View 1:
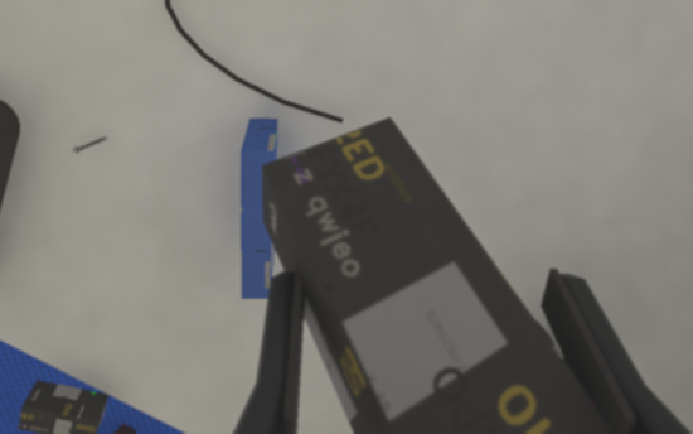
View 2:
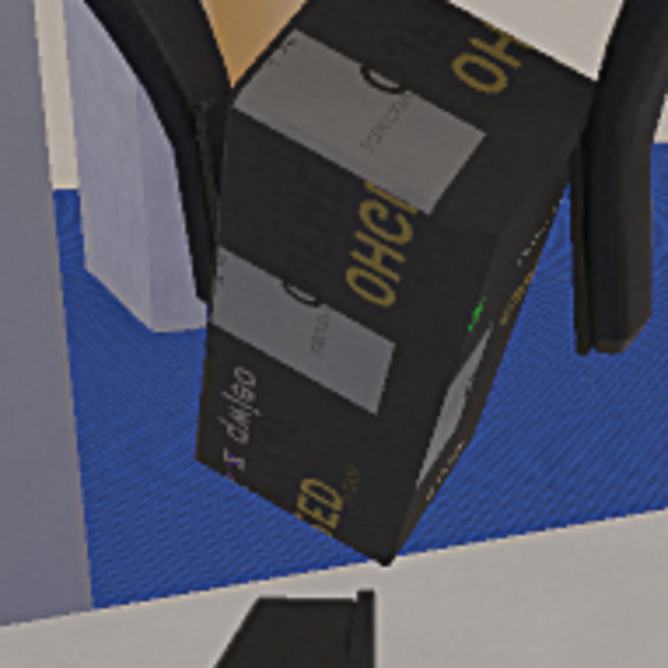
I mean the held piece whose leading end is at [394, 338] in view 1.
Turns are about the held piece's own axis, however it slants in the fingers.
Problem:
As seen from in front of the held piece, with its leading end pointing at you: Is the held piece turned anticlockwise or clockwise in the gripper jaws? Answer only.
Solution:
Clockwise
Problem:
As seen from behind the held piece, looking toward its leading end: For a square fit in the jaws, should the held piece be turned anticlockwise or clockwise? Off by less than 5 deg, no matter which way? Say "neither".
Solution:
Clockwise
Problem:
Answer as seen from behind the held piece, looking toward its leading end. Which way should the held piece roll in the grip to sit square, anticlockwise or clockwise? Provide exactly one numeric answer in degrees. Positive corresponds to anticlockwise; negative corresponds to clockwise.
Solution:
-27
